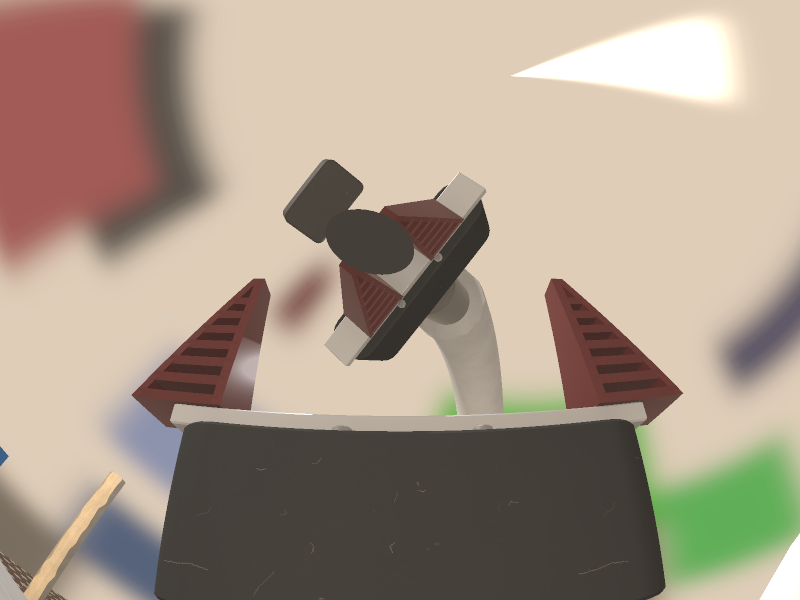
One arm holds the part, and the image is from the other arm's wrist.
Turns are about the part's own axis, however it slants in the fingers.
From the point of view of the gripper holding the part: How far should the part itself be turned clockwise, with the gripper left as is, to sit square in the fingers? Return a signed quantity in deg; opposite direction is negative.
-17

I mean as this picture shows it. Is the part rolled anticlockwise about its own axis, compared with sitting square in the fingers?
Yes

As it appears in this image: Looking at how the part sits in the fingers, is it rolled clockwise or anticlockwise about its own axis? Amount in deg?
17° anticlockwise
